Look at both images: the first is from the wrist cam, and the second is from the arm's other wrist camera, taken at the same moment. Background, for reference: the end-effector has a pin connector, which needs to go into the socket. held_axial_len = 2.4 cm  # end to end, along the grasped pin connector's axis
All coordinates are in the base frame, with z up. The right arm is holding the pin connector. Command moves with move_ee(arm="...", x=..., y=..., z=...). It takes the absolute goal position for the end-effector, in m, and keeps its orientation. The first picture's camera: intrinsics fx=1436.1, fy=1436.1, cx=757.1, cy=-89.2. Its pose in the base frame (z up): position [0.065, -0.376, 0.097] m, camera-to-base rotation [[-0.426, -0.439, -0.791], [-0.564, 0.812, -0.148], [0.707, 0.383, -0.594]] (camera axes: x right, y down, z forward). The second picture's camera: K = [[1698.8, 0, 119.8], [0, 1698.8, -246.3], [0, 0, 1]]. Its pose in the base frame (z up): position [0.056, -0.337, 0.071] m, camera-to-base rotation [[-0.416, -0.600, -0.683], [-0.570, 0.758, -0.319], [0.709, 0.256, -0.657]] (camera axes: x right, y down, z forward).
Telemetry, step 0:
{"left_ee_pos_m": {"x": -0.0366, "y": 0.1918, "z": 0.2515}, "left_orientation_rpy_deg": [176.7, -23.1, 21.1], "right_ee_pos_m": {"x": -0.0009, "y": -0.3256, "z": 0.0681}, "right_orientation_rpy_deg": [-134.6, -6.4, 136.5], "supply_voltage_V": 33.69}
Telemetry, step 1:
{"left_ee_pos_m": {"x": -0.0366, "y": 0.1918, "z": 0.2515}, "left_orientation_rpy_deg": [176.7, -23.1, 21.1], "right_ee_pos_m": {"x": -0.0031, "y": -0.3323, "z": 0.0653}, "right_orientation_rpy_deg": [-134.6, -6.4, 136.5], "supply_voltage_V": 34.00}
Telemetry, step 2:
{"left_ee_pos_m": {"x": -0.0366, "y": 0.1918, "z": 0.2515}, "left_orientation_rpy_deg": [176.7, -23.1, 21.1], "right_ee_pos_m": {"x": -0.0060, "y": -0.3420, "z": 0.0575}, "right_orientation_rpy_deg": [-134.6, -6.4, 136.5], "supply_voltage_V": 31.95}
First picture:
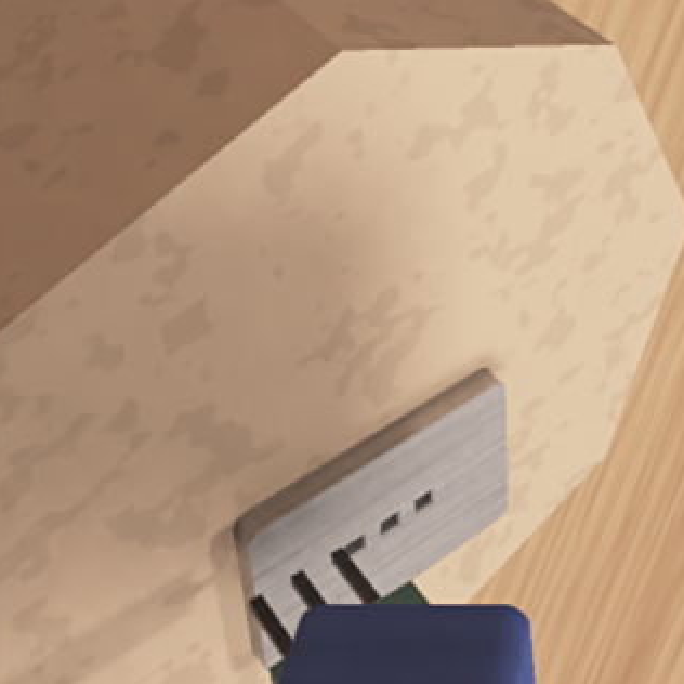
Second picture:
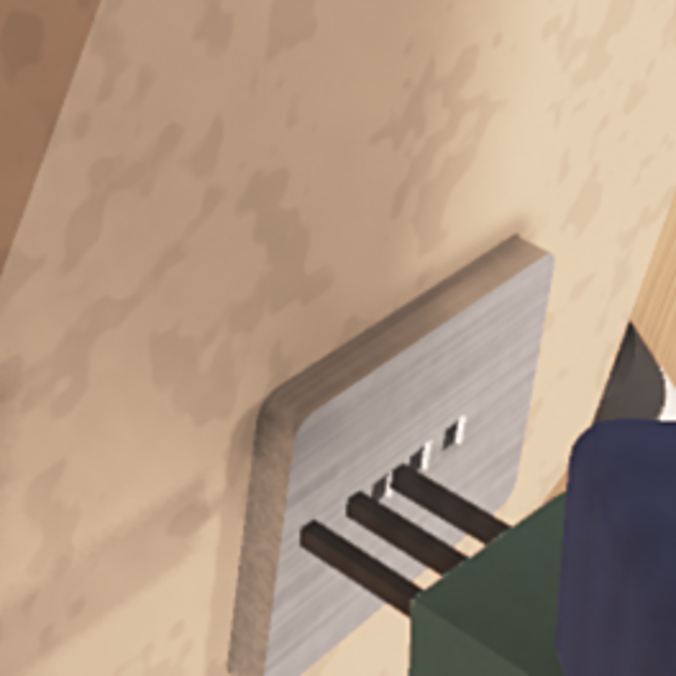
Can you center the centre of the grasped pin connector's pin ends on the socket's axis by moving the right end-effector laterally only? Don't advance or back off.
move_ee(arm="right", x=-0.0132, y=-0.3452, z=0.0575)
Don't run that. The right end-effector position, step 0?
{"x": -0.0009, "y": -0.3256, "z": 0.0681}
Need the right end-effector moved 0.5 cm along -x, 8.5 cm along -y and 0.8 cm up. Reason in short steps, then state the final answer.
Now at {"x": -0.0060, "y": -0.3420, "z": 0.0575}
Move by {"x": -0.0050, "y": -0.0850, "z": 0.0080}
x: -0.0060 - 0.0050 = -0.0110
y: -0.3420 - 0.0850 = -0.4270
z: 0.0575 + 0.0080 = 0.0655
Final answer: move_ee(arm="right", x=-0.0110, y=-0.4270, z=0.0655)
